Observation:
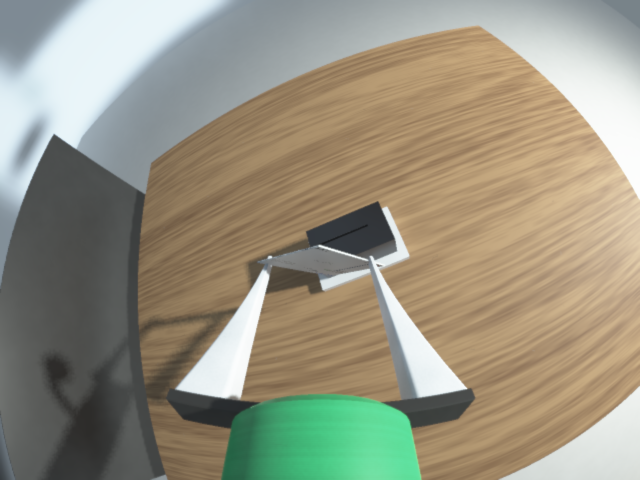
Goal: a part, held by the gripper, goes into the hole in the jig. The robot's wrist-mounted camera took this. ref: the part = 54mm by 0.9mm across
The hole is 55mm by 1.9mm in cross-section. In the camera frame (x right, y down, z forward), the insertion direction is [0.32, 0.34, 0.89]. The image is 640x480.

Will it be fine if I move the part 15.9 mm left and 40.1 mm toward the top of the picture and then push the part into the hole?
No. Swing the part's top 20° right and 5° toward the top of the picture, pivoting on its lower end. Roll it 16° counterclockwise, as seen from its top. Then make that move, and guide it straight in.
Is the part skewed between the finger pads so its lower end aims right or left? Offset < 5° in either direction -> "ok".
right
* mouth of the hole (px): [341, 235]
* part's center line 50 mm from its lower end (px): [320, 263]
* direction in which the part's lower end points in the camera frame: [0.62, 0.20, 0.76]
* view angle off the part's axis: 31°
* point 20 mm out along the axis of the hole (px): [336, 228]
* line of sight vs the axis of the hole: 25°
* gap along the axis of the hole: 14.4 mm
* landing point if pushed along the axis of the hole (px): [359, 274]
